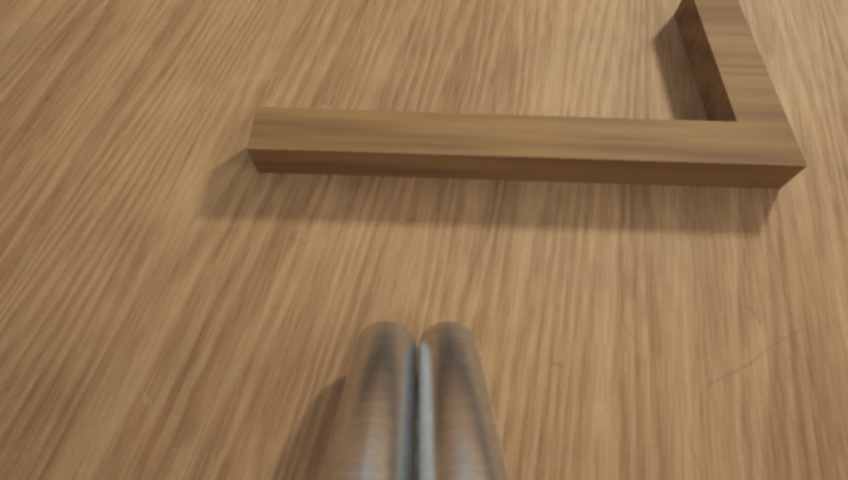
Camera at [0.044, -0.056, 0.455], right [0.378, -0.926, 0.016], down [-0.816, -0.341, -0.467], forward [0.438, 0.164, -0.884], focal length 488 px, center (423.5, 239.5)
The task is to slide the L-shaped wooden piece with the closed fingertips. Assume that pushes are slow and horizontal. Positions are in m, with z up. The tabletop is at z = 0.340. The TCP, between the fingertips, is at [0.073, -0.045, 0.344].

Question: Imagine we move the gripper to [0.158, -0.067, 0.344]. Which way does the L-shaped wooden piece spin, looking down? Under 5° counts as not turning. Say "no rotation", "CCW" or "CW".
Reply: no rotation

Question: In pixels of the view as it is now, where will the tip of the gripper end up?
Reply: [596, 114]
